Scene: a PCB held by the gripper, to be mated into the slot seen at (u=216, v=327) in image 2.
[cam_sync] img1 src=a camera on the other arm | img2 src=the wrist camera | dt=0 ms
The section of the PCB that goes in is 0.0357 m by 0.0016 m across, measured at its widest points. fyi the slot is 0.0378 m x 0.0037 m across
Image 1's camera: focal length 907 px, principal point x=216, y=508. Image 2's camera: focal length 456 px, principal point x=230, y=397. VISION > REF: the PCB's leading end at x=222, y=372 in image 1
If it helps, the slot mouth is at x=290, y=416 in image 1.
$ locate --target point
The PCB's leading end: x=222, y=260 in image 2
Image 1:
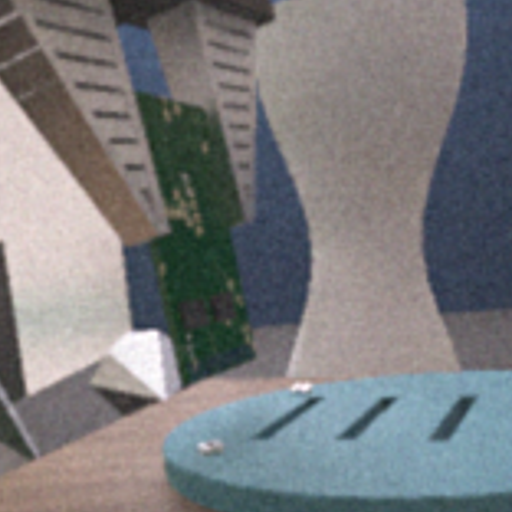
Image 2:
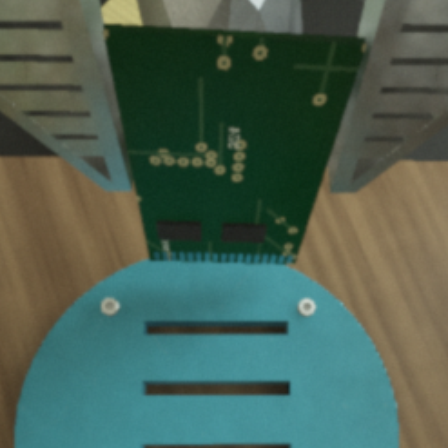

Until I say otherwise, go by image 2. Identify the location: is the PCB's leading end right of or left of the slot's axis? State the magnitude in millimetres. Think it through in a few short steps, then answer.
Leading end at x=222, y=260, slot at x=216, y=327
Gap along the axis ≈ 8.9 mm
Pushed straight in, it lands at x=222, y=275
Its miss has a component of 6.3 px right
Scale that way ≈ 3.79 px/mm
Offset = 6.3 / 3.79 = 1.7 mm
Final answer: 1.7 mm right
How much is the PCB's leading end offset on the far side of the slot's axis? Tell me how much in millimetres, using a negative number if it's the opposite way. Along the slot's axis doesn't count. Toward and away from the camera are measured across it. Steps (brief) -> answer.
Image 2: leading end at x=222, y=260, slot at x=216, y=327
Image 1: leading end at x=222, y=372, slot at x=290, y=416
Let g be the gap along the axis, d the offset away from image 2's camera, and s the offset to the right in image 2
s ≈ 1.7 mm
In image 2 it looks 16.4 mm out along the axis: 0.29 g + 0.96 d - 0.02 s = 16.4
In image 1 it looks 10.0 mm out along the axis: 0.98 g + 0.07 d + 0.2 s = 10.0
Solving: g = 8.8 mm, d = 14.5 mm
Final answer: +14.5
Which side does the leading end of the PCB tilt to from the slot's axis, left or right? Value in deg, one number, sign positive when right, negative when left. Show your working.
Leading end at x=222, y=260
50 mm back along its center line: x=235, y=57
If it were straight, that would be at x=225, y=100
The difference has a component of 10.3 px right
At about 7.14 px/mm, that's 10.3 / 7.14 = 1.4 mm
Its upper end leans asin(1.4 / 50) = 2° that way, so its leading end points left
Final answer: -2
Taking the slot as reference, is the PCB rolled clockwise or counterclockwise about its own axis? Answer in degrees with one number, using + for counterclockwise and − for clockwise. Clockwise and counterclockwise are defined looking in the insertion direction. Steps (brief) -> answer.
Across its leading end, its midline runs from x=149, y=258 to x=294, y=262
Matched to the slot, that would run from x=149, y=258 to x=294, y=261
So it's rolled about 1° clockwise
Final answer: -1
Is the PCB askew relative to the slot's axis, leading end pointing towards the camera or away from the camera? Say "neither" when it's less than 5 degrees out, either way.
towards
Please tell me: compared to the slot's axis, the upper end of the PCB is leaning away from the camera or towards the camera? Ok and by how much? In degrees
8 degrees away
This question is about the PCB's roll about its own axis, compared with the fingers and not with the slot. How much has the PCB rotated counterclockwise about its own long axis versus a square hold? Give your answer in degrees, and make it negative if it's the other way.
0
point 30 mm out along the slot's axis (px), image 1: x=279, y=261
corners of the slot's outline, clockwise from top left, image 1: x=247, y=440, x=309, y=397, x=326, y=397, x=267, y=440
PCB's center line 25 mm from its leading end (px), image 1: x=195, y=247
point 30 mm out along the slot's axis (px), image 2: x=215, y=282
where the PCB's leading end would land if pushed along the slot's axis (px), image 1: x=226, y=415
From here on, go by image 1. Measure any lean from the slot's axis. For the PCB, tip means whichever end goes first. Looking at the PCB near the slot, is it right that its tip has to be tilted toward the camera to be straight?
No
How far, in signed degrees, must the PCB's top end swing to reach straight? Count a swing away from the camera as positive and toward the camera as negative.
-5°
